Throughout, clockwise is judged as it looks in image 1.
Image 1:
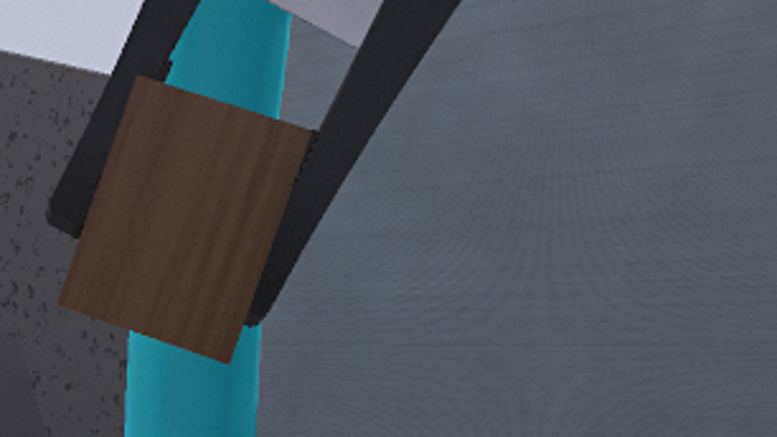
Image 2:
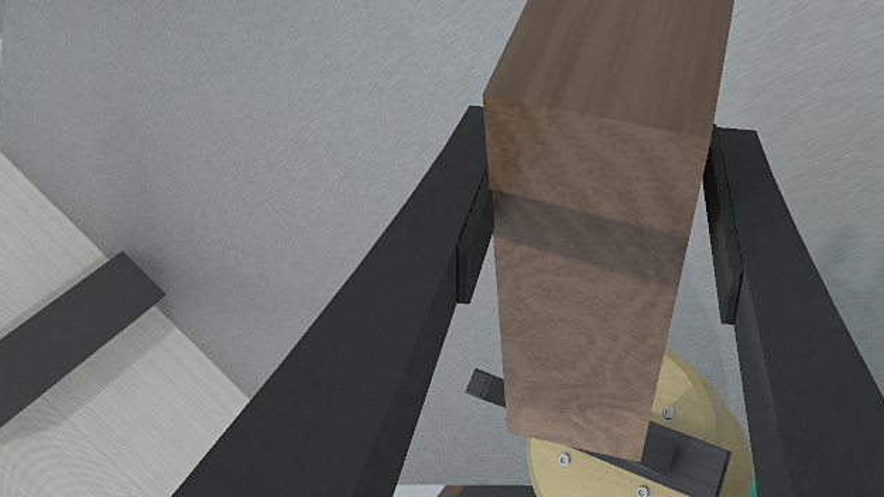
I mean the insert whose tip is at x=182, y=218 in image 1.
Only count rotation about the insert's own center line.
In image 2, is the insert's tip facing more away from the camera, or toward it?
away
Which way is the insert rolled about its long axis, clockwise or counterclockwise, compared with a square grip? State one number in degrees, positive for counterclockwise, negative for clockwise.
8
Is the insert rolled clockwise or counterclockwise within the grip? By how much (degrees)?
counterclockwise, 8°
